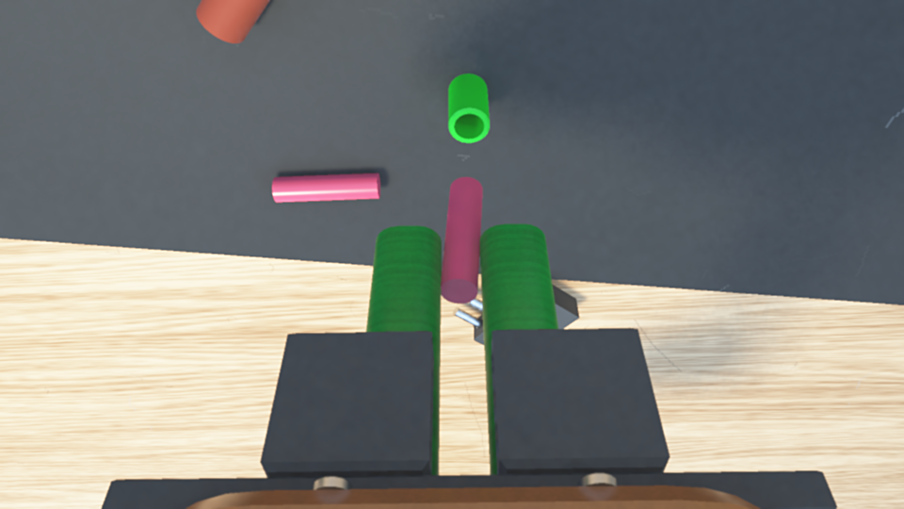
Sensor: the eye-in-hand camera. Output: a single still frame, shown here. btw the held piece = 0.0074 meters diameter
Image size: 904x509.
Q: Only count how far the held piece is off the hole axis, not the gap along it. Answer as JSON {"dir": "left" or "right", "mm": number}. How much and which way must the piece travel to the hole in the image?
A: {"dir": "right", "mm": 1.2}
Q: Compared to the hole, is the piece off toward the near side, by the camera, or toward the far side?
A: Toward the far side, 0.7 mm.
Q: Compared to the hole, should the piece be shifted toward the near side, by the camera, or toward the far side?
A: Toward the near side, 0.7 mm.
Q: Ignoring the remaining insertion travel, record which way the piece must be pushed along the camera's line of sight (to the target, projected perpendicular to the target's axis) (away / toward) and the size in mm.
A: Toward, 0.7 mm
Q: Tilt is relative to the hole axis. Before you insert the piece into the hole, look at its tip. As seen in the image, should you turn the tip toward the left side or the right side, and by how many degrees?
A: The left side, 4 degrees
